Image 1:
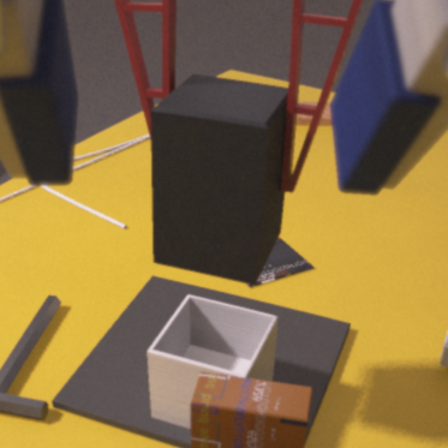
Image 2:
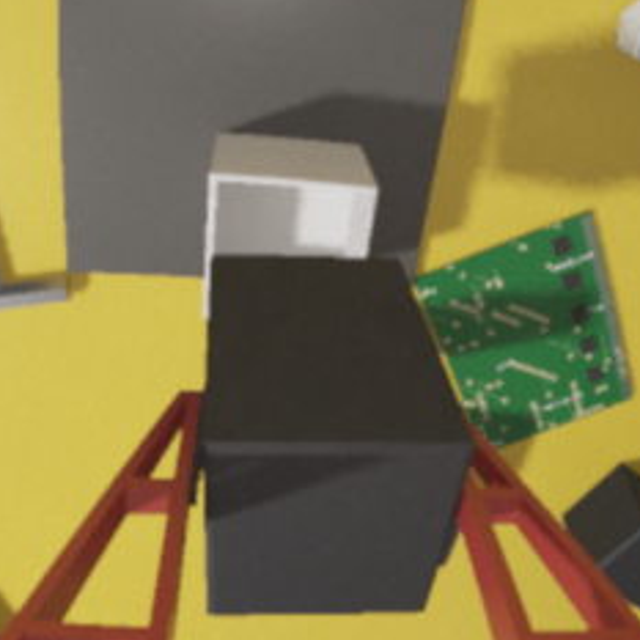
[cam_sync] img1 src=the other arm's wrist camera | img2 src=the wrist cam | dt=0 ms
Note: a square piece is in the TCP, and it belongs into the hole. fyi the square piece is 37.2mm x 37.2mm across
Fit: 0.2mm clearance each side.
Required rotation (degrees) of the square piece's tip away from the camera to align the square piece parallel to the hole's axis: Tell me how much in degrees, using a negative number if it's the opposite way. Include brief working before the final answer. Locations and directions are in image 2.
Tip at [299, 332]
50 mm back along its center line: [324, 500]
If it were straight, that would be at [313, 500]
The difference has a component of 0.9 px away from the camera
At about 4.57 px/mm, that's 0.9 / 4.57 = 0.2 mm
Its rear end leans asin(0.2 / 50) = 0° that way
So: 0
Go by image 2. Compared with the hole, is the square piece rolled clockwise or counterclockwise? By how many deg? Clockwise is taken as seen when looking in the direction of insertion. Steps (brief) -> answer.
Across its tip, its midline runs from [216, 332] to [381, 334]
Matched to the hole, that would run from [216, 328] to [380, 338]
So it's rolled about 3° counterclockwise
So: counterclockwise, 3°
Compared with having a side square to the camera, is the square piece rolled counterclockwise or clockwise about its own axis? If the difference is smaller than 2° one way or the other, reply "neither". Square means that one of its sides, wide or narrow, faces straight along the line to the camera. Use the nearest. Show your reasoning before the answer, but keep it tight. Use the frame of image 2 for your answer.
Across its tip, its midline runs from [216, 332] to [381, 334]
Square to the camera, that would run from [217, 345] to [381, 321]
So it's rolled about 11° clockwise
So: clockwise
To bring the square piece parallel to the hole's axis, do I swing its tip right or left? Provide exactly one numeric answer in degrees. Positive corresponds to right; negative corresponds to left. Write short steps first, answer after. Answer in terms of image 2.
Tip at [299, 332]
50 mm back along its center line: [324, 500]
If it were straight, that would be at [313, 500]
The difference has a component of 10.1 px right
At about 6.38 px/mm, that's 10.1 / 6.38 = 1.6 mm
Its rear end leans asin(1.6 / 50) = 2° that way, so its tip points left
So: +2
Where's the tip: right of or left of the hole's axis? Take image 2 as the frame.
right
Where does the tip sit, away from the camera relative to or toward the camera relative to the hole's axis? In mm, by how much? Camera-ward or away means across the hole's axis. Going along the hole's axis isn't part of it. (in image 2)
toward, 0.3 mm
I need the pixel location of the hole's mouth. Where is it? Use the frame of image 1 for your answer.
[214, 332]
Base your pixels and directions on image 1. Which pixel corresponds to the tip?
[219, 249]
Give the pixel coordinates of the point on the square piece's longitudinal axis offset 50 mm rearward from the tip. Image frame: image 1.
[225, 122]
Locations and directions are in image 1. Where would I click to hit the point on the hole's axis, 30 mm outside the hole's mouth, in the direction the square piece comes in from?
[215, 270]
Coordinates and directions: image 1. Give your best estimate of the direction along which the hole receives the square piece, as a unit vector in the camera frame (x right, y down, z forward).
[0.03, 0.74, 0.67]
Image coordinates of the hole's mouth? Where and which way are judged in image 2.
[287, 254]
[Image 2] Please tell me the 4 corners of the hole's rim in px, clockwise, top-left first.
[216, 180], [371, 193], [349, 323], [209, 313]
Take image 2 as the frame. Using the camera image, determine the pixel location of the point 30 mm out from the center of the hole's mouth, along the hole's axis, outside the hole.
[291, 312]
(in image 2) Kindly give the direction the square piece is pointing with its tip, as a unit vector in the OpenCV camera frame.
[-0.01, -0.68, 0.73]
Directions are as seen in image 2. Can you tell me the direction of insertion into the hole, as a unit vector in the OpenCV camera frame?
[0.02, -0.68, 0.73]
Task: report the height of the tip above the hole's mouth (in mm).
39.4 mm
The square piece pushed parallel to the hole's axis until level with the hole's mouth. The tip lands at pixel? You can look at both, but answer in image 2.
[292, 253]
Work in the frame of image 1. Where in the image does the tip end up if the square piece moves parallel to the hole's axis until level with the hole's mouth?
[218, 332]
